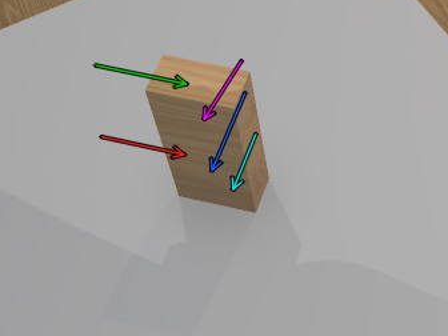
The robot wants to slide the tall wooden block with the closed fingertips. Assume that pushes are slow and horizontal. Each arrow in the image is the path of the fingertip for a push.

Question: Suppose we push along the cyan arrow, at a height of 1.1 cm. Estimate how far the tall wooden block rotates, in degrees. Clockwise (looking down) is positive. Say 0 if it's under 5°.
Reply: 35
